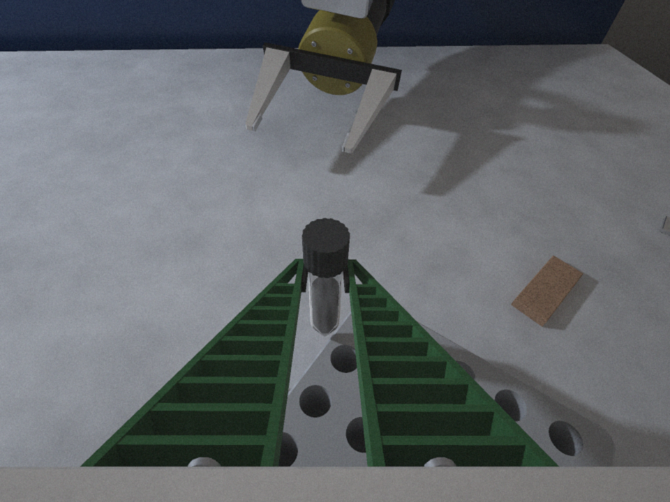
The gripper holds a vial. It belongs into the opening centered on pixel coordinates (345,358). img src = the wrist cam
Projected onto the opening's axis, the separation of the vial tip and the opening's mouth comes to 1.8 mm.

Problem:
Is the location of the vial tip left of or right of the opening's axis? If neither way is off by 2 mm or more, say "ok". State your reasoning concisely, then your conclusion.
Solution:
Tip at (324, 333), opening at (345, 358)
Gap along the axis ≈ 1.8 mm
Pushed straight in, it lands at (324, 335)
Its miss has a component of 23.5 px left
Scale that way ≈ 2.0 px/mm
Offset = 23.5 / 2.0 = 11.8 mm
Answer: left
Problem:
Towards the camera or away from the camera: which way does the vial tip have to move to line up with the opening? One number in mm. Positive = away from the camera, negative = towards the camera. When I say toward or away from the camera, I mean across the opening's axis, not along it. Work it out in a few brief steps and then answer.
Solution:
Tip at (324, 333), opening at (345, 358)
Gap along the axis ≈ 1.8 mm
Pushed straight in, it lands at (324, 335)
Its miss has a component of 20.2 px away from the camera
Scale that way ≈ 1.82 px/mm
Offset = 20.2 / 1.82 = 11.1 mm
Answer: -11.1
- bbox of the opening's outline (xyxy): [330, 344, 360, 372]
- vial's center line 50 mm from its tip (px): (325, 273)
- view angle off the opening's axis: 26°
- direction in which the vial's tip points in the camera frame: [-0.03, 0.65, 0.76]
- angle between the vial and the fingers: 62°
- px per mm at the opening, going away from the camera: 1.9
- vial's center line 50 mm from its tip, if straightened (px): (329, 273)
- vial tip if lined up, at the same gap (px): (345, 356)
